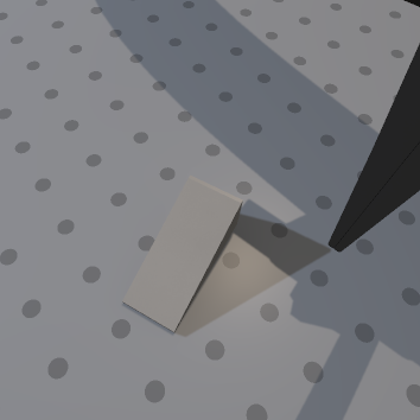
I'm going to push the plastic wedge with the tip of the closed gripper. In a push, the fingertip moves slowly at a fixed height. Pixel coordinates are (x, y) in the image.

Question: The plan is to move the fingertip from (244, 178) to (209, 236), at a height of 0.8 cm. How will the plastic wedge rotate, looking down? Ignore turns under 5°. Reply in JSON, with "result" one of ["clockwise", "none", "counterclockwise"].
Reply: {"result": "clockwise"}
